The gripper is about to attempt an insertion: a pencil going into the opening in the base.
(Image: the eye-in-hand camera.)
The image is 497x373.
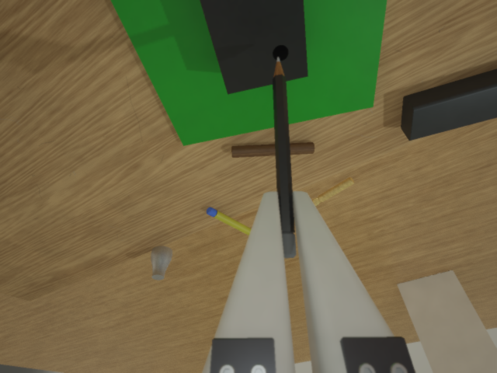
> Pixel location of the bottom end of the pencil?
(278, 57)
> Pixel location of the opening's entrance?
(280, 53)
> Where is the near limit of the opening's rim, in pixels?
(278, 45)
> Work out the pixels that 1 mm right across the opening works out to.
1.8
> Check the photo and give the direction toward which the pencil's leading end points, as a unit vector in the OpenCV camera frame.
[-0.01, -0.95, 0.32]
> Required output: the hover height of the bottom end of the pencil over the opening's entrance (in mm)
12.6 mm
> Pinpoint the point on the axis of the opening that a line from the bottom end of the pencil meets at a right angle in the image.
(283, 63)
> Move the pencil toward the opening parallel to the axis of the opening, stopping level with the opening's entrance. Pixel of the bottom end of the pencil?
(275, 47)
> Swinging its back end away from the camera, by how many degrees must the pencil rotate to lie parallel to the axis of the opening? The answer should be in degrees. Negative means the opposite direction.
-21
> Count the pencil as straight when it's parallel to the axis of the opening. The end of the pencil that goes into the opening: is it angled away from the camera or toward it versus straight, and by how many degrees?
Toward the camera, 21°
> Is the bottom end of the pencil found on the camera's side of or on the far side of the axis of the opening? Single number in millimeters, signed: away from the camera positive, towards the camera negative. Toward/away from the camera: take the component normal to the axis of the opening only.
-4.0
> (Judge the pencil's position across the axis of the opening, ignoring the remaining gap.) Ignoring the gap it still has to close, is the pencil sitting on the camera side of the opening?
Yes
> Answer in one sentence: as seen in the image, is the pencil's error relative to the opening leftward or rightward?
Its error is leftward.
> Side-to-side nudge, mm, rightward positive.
1.9 mm
